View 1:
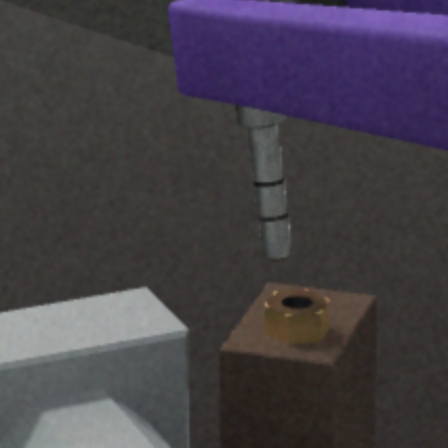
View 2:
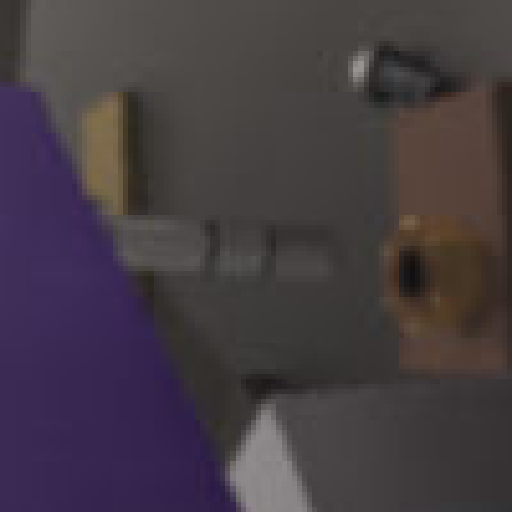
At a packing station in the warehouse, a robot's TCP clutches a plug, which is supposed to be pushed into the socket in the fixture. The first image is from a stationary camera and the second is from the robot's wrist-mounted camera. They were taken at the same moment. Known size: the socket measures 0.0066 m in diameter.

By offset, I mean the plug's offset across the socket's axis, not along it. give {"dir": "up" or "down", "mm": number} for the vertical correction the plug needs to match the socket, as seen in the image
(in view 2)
{"dir": "down", "mm": 2.9}

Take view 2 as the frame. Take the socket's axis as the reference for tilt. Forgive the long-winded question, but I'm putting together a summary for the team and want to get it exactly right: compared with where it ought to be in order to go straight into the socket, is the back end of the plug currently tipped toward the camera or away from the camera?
Away

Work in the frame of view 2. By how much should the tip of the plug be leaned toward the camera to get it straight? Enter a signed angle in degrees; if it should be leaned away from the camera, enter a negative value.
-9°

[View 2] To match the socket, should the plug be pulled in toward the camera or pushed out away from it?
Pulled in

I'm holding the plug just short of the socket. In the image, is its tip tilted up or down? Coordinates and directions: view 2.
Down

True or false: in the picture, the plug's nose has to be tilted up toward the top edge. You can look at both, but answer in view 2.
True
